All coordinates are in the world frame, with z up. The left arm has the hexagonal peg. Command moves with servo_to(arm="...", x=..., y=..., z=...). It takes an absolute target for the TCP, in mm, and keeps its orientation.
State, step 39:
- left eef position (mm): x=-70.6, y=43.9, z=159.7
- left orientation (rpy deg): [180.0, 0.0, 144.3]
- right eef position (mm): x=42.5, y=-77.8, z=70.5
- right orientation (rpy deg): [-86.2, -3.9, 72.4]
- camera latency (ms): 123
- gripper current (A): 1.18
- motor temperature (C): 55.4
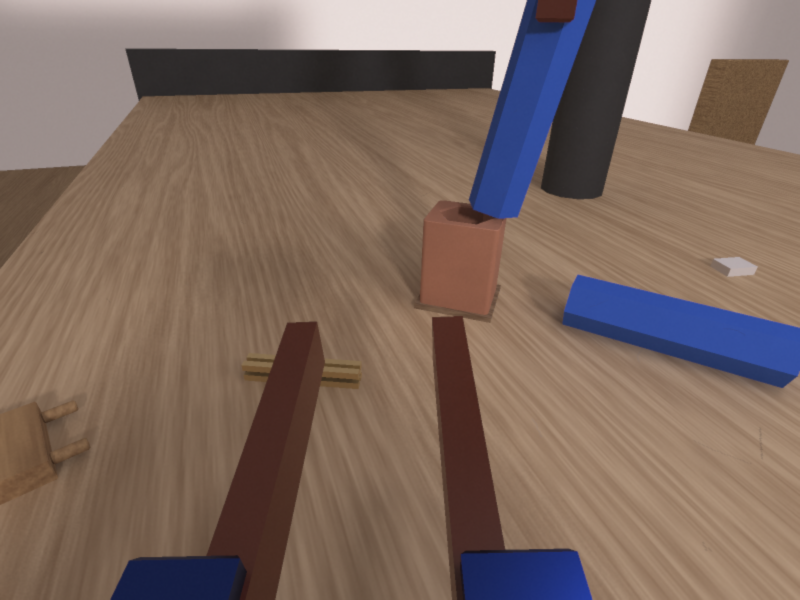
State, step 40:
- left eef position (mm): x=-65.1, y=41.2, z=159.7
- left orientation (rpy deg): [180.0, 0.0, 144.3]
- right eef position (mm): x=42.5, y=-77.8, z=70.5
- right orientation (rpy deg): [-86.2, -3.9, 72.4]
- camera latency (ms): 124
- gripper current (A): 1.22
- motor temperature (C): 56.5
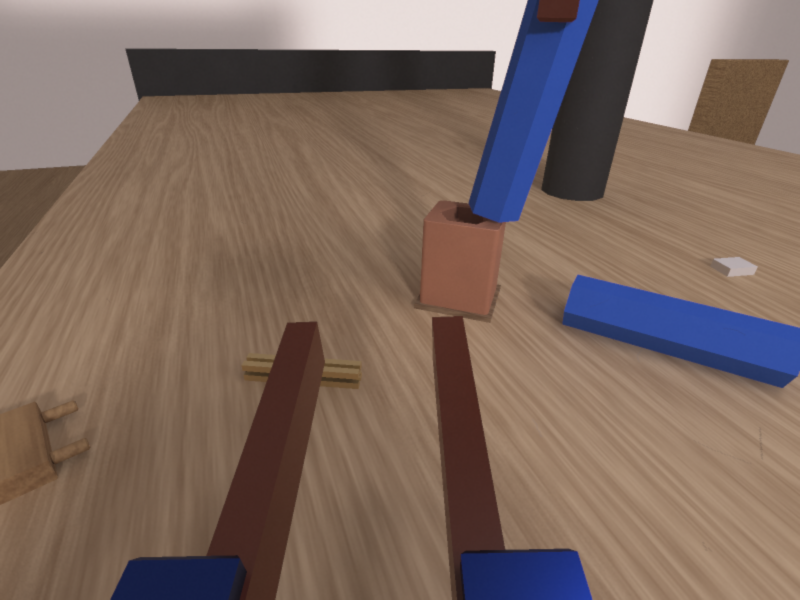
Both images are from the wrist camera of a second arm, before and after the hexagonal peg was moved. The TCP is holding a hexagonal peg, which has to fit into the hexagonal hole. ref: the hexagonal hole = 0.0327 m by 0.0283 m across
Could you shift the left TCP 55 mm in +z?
servo_to(arm="left", x=-65.1, y=41.2, z=214.7)

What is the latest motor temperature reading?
56.5 C
